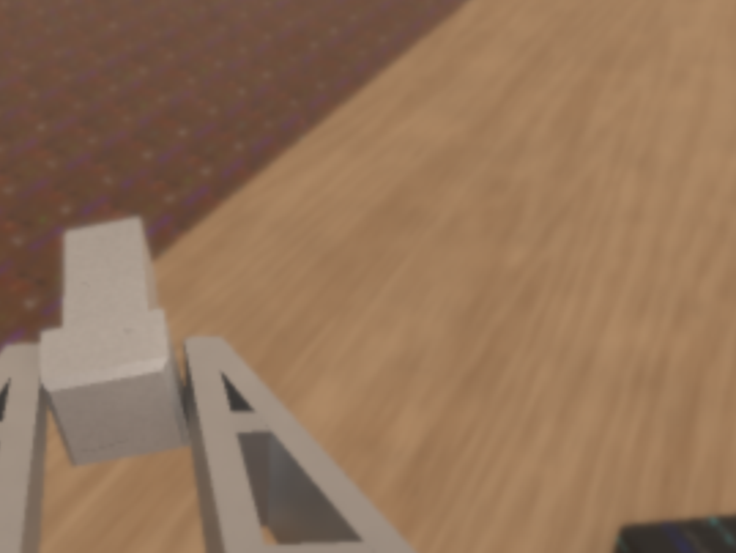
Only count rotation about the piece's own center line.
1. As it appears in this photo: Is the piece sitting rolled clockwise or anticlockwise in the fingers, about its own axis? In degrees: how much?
anticlockwise, 11 degrees
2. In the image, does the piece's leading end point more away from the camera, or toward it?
away
